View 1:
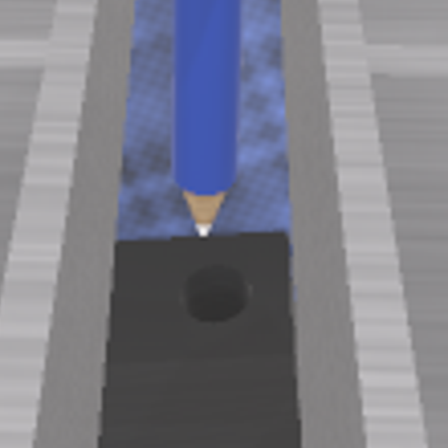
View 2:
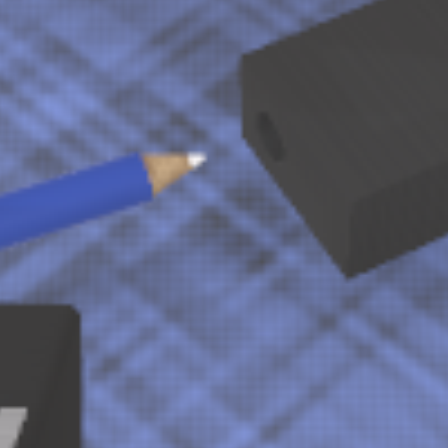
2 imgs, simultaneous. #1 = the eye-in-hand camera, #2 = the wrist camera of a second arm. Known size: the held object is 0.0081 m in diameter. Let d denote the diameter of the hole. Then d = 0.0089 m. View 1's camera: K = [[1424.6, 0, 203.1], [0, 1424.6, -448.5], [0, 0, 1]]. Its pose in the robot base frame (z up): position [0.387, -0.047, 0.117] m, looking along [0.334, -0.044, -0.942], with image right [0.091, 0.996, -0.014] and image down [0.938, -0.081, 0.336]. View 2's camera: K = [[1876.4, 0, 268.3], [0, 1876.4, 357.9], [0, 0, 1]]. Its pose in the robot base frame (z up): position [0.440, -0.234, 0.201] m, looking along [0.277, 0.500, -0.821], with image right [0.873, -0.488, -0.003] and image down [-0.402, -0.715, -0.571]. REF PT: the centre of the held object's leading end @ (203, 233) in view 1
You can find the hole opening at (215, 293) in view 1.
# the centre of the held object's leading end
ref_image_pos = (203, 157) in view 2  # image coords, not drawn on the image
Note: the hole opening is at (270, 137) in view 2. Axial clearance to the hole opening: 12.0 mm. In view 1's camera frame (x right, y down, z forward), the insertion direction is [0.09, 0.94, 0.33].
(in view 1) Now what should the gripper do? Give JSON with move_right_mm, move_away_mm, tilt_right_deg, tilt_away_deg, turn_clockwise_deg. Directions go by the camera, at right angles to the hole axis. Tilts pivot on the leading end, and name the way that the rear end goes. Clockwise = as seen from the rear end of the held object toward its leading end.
{"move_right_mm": 0.6, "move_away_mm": 2.2, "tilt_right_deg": -6, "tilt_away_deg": 1, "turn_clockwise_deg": 0}
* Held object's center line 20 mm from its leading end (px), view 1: (206, 103)
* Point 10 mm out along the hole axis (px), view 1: (208, 232)
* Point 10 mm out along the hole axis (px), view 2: (214, 160)
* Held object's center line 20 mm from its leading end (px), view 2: (82, 196)
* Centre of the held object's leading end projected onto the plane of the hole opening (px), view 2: (271, 129)
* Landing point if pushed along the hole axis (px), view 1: (212, 308)
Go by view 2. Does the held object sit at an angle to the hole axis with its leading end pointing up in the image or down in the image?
Down
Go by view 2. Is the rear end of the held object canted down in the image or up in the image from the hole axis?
Up
